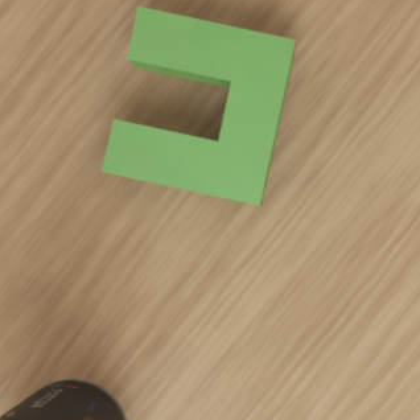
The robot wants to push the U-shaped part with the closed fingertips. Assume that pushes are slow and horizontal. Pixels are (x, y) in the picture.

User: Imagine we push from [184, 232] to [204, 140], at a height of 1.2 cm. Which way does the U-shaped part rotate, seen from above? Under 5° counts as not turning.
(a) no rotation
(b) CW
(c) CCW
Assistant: a
